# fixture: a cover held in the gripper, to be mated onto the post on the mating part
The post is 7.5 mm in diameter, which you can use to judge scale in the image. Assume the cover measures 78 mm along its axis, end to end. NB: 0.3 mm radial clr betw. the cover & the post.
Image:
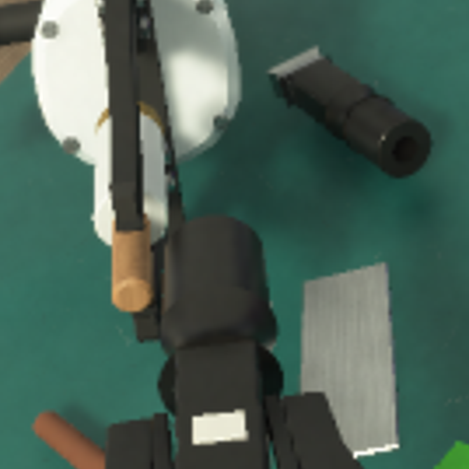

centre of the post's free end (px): (132, 298)
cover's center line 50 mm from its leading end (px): (224, 457)
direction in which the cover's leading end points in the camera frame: [0.06, -0.40, 0.92]
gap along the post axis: 0.6 mm
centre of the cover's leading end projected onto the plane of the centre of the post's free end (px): (213, 254)
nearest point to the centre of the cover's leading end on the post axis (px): (132, 300)
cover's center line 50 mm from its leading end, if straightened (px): (238, 447)
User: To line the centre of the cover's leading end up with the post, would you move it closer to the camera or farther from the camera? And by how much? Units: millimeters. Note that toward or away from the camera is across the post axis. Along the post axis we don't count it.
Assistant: farther, 8.1 mm
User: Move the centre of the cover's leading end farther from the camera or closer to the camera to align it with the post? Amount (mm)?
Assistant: farther, 8.1 mm
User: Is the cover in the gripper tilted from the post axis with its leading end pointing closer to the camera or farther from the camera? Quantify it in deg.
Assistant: closer, 2°
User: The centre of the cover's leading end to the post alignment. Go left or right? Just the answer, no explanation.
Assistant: left
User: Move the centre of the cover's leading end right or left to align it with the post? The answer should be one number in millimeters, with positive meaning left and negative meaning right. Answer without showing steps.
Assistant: 14.9
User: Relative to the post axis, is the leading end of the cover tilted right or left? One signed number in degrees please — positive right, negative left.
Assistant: 2
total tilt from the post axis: 3°
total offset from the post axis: 17.0 mm
